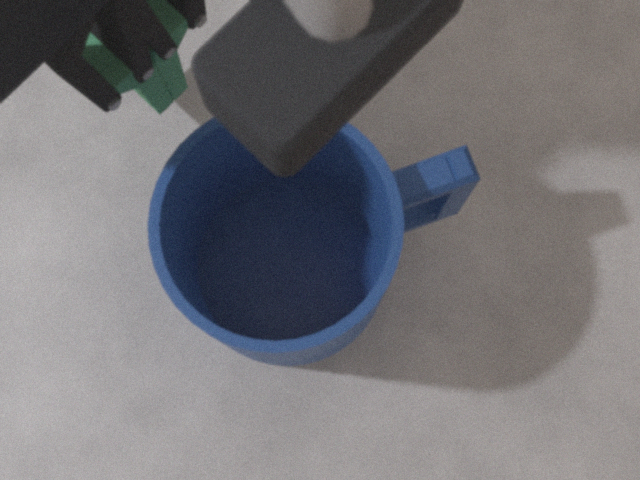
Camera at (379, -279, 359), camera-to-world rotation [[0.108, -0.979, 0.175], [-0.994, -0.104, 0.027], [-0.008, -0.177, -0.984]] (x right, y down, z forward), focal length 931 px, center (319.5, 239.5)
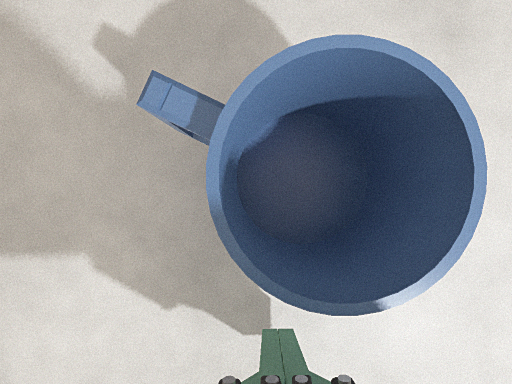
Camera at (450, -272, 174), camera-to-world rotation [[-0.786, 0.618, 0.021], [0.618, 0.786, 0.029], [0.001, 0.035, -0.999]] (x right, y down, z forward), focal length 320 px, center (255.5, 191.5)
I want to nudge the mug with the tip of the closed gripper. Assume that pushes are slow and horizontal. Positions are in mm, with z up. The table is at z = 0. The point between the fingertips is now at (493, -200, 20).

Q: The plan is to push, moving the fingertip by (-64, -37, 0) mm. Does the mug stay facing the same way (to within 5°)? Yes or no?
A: No

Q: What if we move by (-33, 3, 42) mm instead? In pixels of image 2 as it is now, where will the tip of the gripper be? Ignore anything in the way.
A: (363, 360)
